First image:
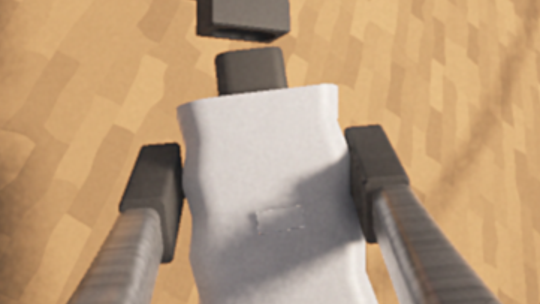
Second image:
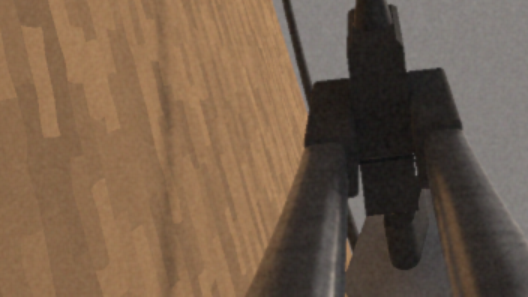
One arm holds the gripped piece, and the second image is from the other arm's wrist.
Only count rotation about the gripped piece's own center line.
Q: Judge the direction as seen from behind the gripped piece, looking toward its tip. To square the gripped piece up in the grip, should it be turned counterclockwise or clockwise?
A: Counterclockwise
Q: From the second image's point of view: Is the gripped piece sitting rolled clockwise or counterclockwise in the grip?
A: Counterclockwise
